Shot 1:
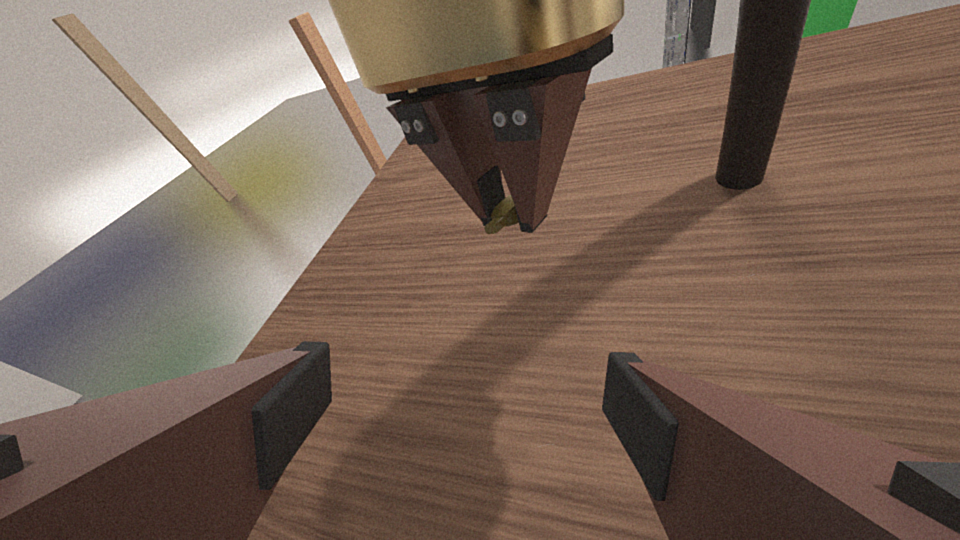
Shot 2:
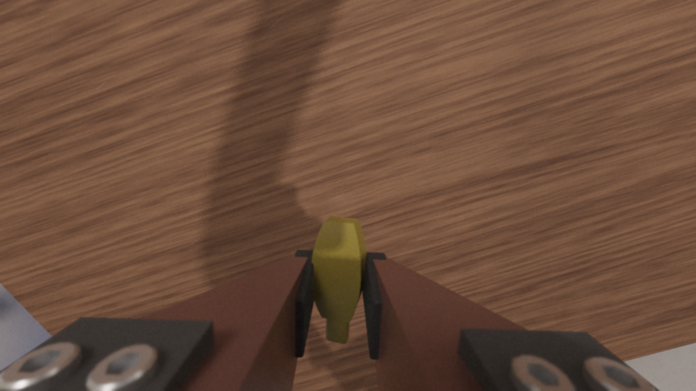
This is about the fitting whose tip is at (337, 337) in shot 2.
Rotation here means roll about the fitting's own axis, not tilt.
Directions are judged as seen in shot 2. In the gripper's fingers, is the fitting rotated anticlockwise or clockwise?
clockwise
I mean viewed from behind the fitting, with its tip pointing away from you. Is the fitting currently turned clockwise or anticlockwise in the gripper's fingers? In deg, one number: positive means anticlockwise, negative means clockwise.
-14.5
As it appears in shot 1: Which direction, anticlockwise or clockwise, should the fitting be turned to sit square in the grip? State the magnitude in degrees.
clockwise, 14.5 degrees
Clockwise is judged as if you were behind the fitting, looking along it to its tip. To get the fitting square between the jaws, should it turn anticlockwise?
yes
